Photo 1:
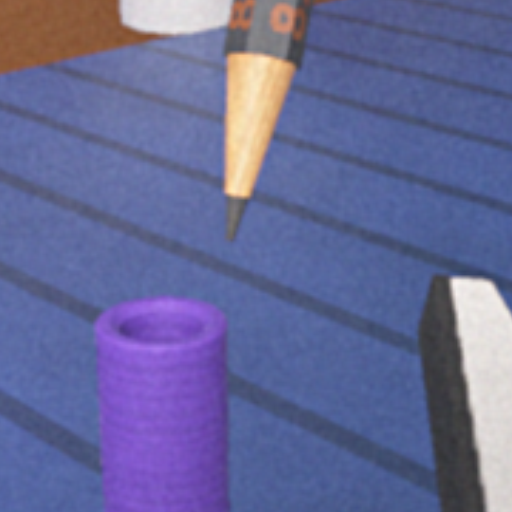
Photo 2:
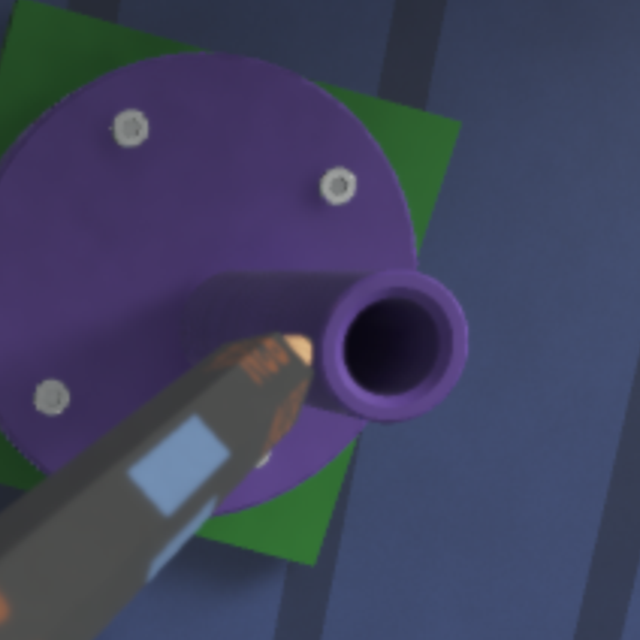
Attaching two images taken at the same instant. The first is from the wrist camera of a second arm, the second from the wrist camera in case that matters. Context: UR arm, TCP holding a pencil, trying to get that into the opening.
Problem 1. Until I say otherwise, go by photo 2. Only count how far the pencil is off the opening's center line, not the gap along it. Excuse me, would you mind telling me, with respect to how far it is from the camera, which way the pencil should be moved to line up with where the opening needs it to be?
Farther from the camera
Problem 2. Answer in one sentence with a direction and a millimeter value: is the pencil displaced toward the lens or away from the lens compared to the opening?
It is displaced 11 mm toward the lens.
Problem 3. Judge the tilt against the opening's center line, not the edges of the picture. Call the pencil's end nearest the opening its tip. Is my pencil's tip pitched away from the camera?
Yes.
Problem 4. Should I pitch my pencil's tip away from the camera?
No.
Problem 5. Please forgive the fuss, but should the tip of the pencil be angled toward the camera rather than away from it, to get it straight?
Yes
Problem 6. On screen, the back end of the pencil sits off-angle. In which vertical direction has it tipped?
Down
